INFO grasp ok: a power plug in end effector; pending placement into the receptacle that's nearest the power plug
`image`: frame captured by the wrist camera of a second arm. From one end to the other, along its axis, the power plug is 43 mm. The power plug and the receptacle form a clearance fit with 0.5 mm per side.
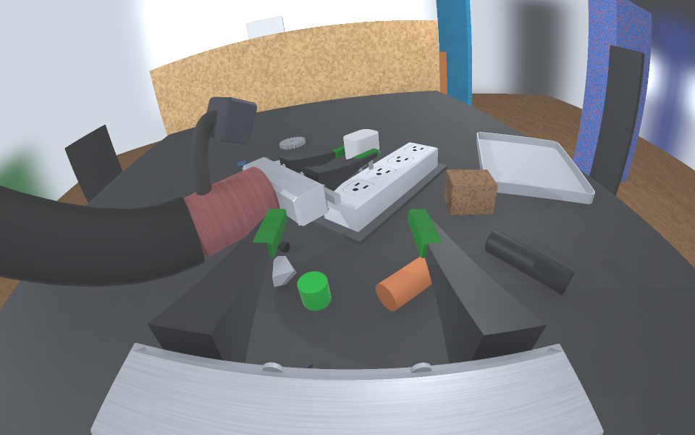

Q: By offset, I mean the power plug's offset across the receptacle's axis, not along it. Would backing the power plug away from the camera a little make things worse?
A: Yes
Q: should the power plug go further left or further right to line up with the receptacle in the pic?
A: further left
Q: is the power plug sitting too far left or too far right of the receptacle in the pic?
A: too far right
